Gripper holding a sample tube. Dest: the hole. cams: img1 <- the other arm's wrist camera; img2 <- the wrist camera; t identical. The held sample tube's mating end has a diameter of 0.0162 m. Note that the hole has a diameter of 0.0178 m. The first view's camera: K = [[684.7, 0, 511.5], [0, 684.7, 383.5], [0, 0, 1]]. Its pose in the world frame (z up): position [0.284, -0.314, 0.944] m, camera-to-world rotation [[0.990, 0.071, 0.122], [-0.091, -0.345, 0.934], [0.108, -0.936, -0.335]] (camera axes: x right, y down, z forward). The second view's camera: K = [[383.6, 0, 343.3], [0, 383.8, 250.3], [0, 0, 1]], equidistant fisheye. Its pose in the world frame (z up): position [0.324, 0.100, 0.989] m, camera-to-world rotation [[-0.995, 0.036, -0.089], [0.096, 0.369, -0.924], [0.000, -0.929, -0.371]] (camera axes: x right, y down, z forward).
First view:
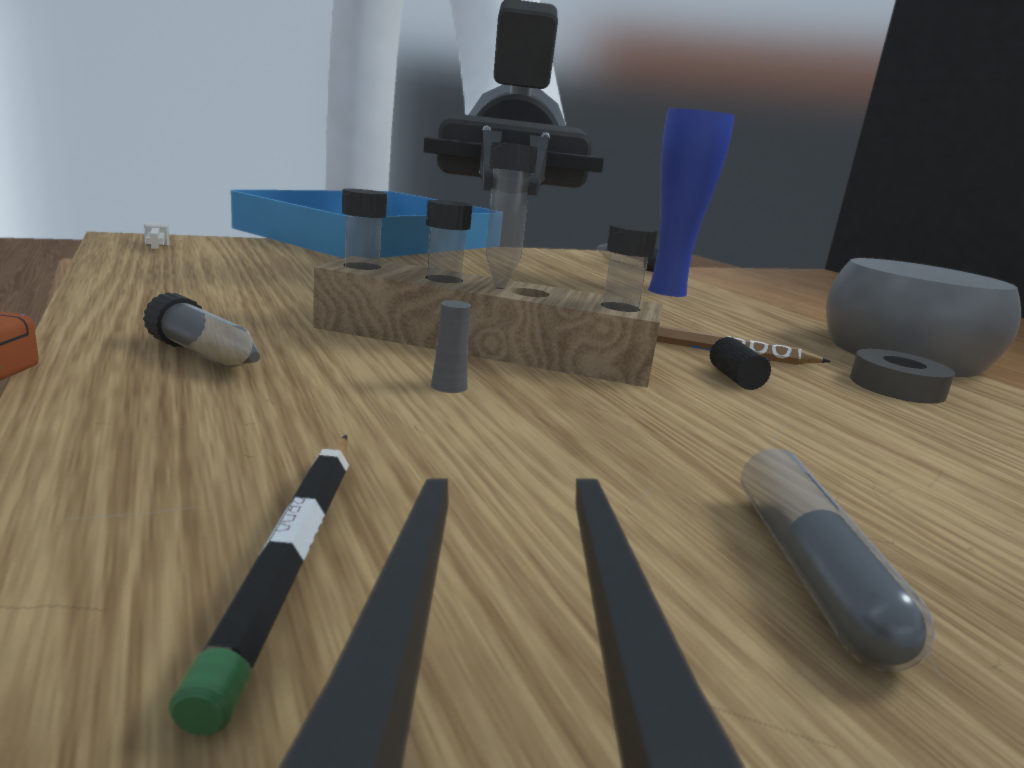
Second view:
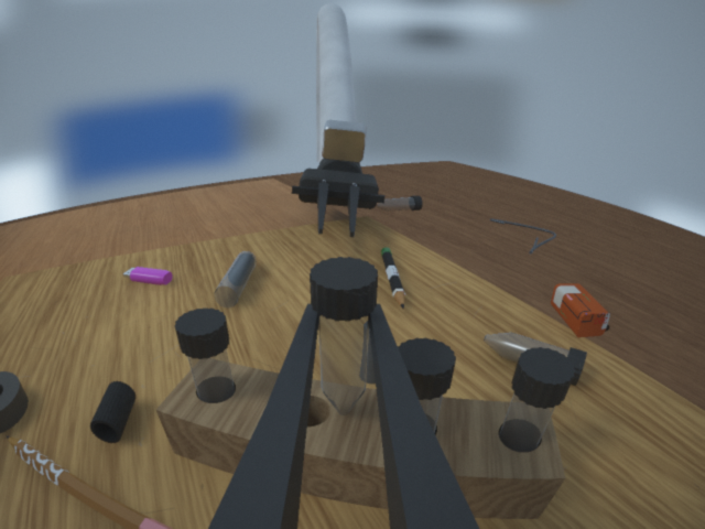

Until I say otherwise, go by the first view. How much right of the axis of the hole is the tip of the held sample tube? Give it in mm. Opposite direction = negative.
-13.9

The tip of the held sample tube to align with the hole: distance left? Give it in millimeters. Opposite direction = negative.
-13.9

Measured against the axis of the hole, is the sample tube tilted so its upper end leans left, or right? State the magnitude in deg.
0 degrees

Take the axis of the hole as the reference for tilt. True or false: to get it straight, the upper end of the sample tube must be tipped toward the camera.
True

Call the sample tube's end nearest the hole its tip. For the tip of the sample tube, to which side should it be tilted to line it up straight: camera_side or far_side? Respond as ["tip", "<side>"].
["tip", "far_side"]
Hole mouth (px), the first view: (530, 292)
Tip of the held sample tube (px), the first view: (500, 288)
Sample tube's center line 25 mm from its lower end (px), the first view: (505, 232)
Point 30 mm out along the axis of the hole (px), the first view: (538, 225)
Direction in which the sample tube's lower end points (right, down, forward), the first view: [-0.11, 0.96, 0.27]
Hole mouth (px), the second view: (307, 410)
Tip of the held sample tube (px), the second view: (343, 411)
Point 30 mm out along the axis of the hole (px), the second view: (303, 350)
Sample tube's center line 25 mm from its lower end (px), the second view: (343, 365)
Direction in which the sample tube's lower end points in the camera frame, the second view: [0.00, 0.90, 0.43]
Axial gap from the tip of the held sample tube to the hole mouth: 0.3 mm
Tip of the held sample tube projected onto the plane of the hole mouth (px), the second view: (343, 412)
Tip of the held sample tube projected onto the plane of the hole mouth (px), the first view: (499, 289)

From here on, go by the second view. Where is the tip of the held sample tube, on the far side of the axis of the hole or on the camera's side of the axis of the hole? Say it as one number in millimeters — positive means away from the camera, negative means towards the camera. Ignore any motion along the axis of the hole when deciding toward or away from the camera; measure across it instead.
-1.5

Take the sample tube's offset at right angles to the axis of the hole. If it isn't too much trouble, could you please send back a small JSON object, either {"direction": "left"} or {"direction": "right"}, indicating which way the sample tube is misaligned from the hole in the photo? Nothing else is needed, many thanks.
{"direction": "right"}

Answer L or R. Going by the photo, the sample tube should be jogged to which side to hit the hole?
L
